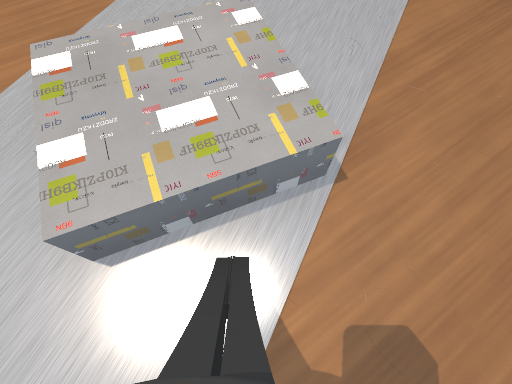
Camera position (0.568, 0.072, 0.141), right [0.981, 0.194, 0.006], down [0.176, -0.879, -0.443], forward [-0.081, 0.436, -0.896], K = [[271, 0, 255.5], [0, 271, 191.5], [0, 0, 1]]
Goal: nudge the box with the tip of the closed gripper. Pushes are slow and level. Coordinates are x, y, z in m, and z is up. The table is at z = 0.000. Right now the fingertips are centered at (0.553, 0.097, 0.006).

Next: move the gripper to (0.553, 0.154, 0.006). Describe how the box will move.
It slides, and turns counterclockwise by about 15° (seen from above).

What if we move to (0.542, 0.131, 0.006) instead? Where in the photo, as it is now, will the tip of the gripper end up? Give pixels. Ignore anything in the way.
(227, 198)
